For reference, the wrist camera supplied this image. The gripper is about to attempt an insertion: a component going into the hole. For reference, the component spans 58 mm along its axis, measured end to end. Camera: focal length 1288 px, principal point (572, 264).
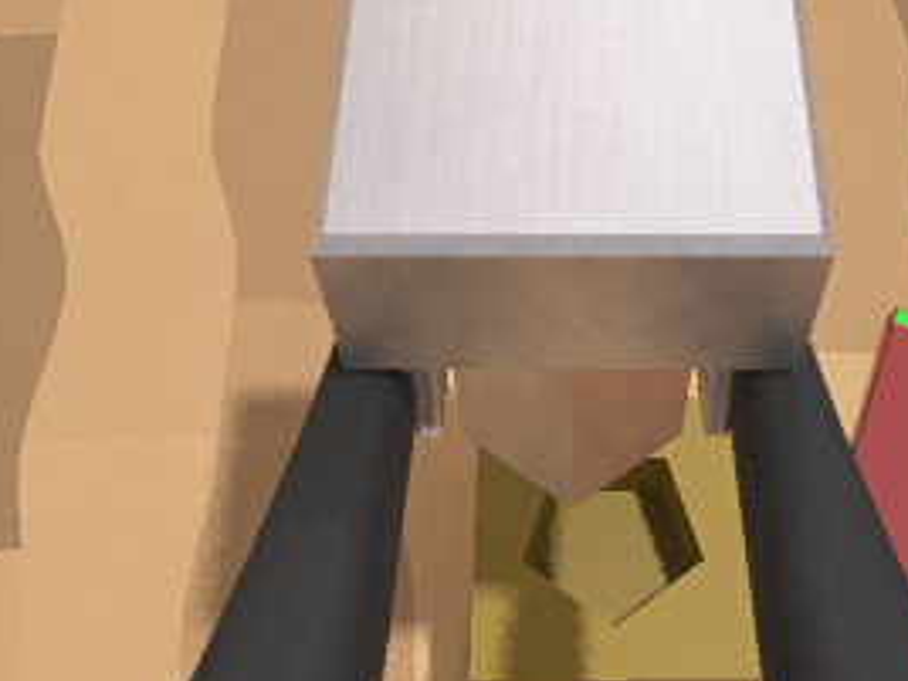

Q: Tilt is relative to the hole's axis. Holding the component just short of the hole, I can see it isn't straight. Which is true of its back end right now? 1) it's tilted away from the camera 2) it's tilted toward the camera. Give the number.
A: 1
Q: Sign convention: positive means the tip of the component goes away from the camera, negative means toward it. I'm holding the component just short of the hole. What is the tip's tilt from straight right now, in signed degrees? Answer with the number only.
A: -5
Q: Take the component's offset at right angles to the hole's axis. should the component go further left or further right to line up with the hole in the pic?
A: further right
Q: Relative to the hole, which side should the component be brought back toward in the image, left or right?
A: Right
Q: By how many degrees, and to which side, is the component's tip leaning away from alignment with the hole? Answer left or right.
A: 2 degrees, left
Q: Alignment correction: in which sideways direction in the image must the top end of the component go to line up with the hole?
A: Left
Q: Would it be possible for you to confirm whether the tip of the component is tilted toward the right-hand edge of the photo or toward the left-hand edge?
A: It is tilted toward the left-hand edge.
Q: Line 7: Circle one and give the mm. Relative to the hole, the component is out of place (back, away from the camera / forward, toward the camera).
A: Back, away from the camera, 4.5 mm
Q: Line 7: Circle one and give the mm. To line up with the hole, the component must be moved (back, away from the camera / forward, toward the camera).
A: Forward, toward the camera, 4.5 mm
